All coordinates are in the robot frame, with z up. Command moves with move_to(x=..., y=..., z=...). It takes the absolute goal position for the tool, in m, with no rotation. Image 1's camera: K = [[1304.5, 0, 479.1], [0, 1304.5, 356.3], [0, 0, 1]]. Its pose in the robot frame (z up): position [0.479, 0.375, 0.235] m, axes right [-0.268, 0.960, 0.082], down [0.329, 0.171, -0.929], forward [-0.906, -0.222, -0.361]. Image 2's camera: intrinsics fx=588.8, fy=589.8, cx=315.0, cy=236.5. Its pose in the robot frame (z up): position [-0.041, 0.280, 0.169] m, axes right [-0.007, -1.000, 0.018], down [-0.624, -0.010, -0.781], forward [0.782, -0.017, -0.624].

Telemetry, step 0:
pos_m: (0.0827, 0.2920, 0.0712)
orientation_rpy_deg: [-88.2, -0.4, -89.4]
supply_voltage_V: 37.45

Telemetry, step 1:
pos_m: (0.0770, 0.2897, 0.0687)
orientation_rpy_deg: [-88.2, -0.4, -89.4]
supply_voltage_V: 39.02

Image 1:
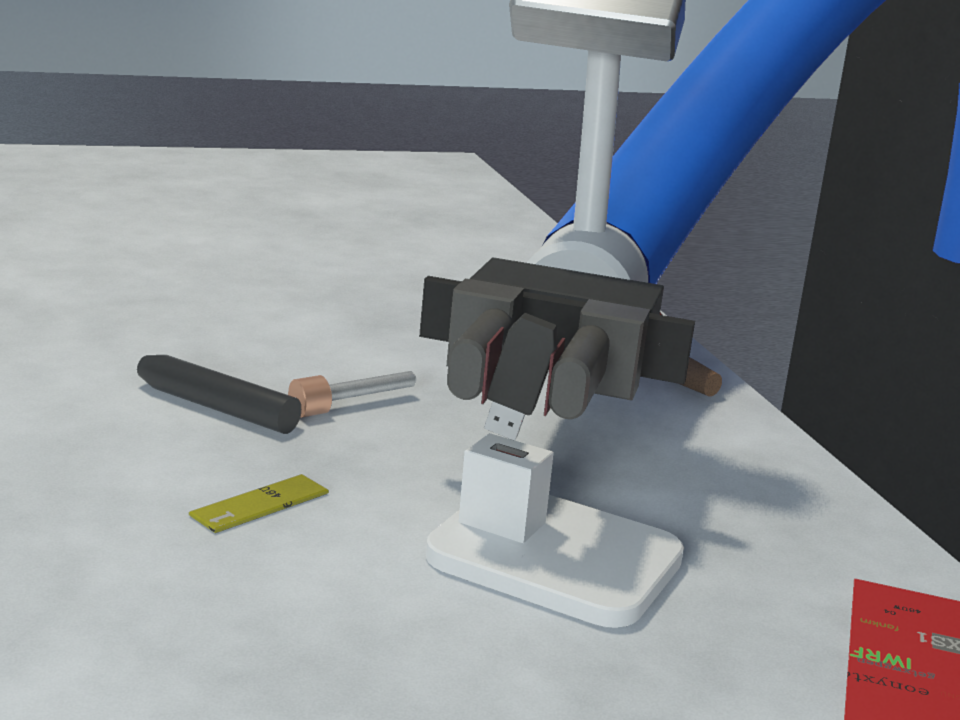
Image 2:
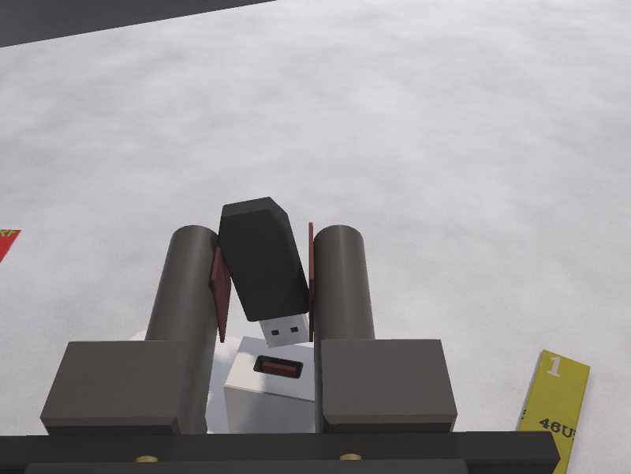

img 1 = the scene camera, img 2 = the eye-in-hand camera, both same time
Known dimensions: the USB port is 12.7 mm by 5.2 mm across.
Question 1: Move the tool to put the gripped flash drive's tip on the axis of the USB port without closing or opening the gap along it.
move_to(x=0.0739, y=0.2929, z=0.0687)
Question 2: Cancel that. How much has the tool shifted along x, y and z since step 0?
(-0.0057, -0.0023, -0.0025)
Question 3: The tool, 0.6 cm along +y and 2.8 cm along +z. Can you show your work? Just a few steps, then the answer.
Now at (0.0770, 0.2897, 0.0687)
Move by (0.0000, 0.0060, 0.0280)
x: 0.0770 + 0.0000 = 0.0770
y: 0.2897 + 0.0060 = 0.2957
z: 0.0687 + 0.0280 = 0.0967
Answer: move_to(x=0.0770, y=0.2957, z=0.0967)
